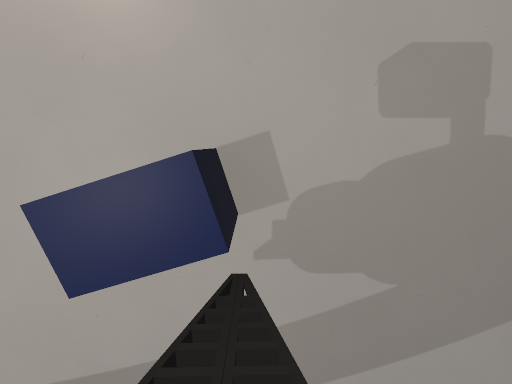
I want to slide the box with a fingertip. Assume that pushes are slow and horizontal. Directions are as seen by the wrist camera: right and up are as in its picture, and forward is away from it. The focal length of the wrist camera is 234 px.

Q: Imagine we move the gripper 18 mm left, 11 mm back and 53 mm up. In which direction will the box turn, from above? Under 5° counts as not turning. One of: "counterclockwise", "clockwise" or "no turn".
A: counterclockwise
